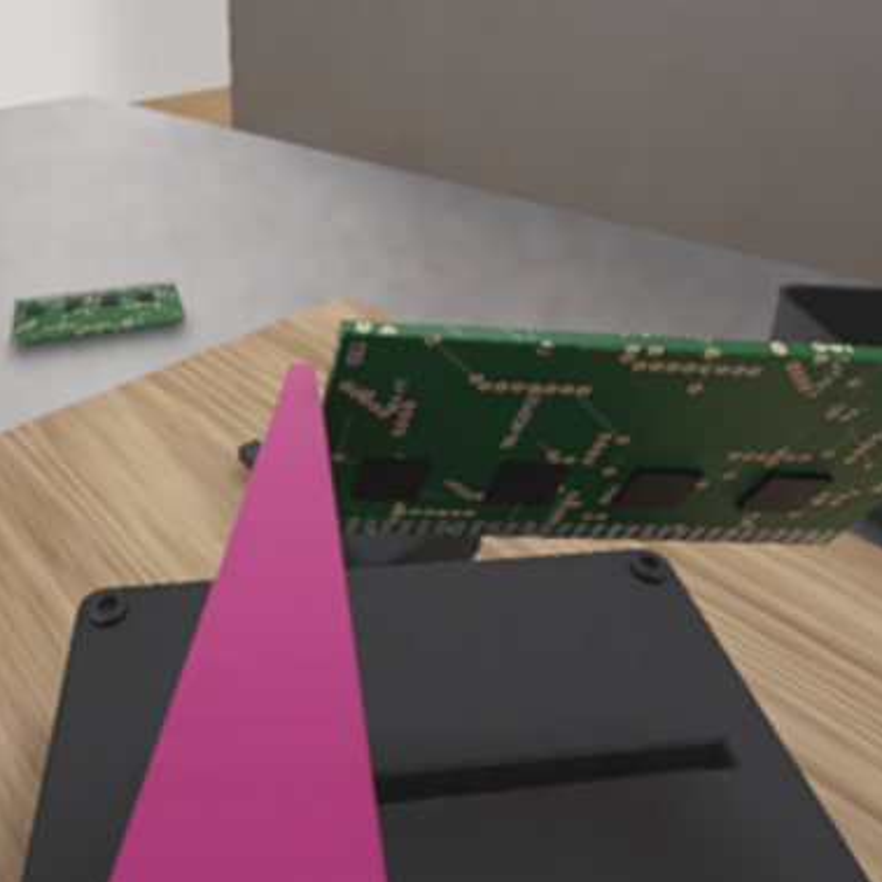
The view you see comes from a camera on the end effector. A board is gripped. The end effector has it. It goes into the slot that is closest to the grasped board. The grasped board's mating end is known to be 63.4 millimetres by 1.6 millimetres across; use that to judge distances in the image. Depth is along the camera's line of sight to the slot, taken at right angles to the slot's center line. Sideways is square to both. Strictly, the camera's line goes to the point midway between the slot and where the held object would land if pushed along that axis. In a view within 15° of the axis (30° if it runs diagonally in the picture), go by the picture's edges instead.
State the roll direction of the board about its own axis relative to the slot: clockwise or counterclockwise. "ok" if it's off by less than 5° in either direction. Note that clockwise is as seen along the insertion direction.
ok

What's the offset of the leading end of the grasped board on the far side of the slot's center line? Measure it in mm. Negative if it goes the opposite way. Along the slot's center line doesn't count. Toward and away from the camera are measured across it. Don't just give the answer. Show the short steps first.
Leading end at (567, 532), slot at (500, 775)
Gap along the axis ≈ 40.2 mm
Pushed straight in, it lands at (523, 748)
Its miss has a component of 35.0 px farther from the camera
Scale that way ≈ 7.39 px/mm
Offset = 35.0 / 7.39 = 4.7 mm
Answer: 4.7

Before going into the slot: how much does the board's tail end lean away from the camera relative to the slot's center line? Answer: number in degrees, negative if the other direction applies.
-15

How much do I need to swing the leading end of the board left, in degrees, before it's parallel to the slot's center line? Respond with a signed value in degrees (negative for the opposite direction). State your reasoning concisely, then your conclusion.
Leading end at (567, 532)
30 mm back along its center line: (683, 384)
If it were straight, that would be at (612, 311)
The difference has a component of 79.3 px right
At about 11.67 px/mm, that's 79.3 / 11.67 = 6.8 mm
Its tail end leans asin(6.8 / 30) = 13° that way, so its leading end points left
Answer: -13

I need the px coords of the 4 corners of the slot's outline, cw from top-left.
(254, 786), (723, 739), (738, 765), (255, 815)

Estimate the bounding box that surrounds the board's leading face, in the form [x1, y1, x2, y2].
[304, 519, 815, 545]

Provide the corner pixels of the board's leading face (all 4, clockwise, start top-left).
(304, 519), (808, 532), (815, 545), (305, 533)

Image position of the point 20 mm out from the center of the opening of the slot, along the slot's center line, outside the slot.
(518, 676)

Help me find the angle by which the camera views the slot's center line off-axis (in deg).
31°

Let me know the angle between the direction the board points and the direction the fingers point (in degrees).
71°

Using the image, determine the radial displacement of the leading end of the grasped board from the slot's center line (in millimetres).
5.2 mm
